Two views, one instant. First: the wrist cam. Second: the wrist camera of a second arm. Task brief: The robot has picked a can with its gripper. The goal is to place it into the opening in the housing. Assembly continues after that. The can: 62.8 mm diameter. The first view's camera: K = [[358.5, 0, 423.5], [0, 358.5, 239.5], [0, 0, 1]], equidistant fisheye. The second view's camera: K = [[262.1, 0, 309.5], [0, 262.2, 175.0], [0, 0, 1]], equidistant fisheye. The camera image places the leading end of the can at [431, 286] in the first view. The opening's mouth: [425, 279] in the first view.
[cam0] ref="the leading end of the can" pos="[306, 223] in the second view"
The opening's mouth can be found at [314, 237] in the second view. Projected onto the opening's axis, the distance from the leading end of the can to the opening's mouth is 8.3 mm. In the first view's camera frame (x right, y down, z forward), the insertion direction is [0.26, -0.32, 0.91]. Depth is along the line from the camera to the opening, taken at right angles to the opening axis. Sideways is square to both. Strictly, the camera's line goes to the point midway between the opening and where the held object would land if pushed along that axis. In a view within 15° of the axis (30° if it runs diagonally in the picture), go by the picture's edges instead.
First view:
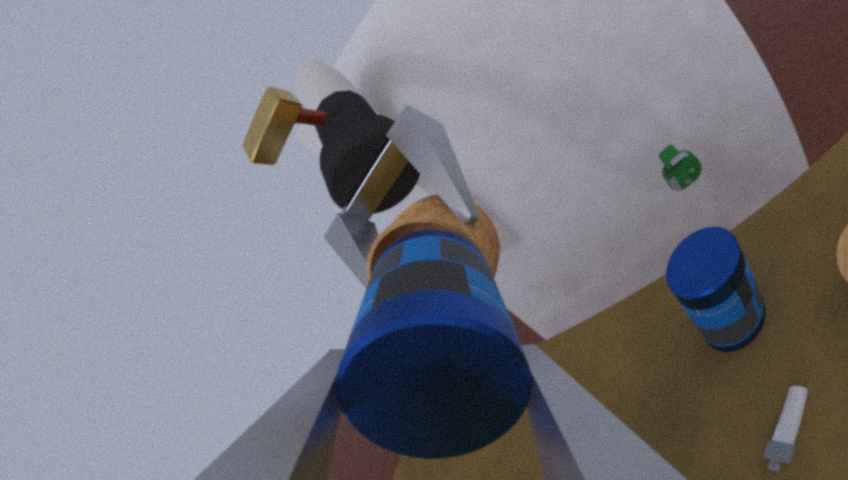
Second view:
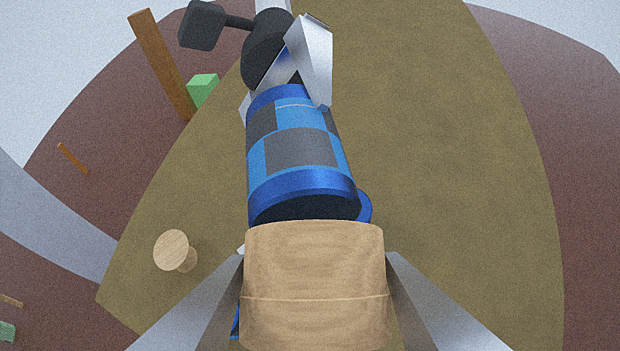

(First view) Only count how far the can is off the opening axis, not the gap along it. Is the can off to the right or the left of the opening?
It's off to the right.

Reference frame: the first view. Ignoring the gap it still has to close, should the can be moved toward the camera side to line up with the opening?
No

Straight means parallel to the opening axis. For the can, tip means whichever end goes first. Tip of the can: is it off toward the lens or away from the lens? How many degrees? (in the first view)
Away from the lens, 7.7°

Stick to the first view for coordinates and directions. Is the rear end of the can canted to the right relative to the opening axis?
yes

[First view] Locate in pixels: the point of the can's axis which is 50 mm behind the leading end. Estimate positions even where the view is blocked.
[432, 339]

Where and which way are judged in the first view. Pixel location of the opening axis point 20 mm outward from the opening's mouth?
[415, 296]

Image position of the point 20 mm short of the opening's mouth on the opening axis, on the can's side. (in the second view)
[313, 200]

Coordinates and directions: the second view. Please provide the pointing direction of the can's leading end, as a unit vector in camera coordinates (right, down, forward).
[0.17, 0.80, -0.58]

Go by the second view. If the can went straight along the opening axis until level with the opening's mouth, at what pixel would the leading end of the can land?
[306, 238]

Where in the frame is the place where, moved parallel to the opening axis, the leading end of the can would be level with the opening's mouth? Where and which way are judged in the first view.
[435, 279]

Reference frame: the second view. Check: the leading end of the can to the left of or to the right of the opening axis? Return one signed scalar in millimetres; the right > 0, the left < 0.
-3.8

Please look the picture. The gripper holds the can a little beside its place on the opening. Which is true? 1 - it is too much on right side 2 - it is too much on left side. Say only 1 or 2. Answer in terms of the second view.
2

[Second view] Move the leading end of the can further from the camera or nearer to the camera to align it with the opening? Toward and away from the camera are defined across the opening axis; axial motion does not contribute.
nearer

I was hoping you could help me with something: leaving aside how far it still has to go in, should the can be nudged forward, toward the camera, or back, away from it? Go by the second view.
forward
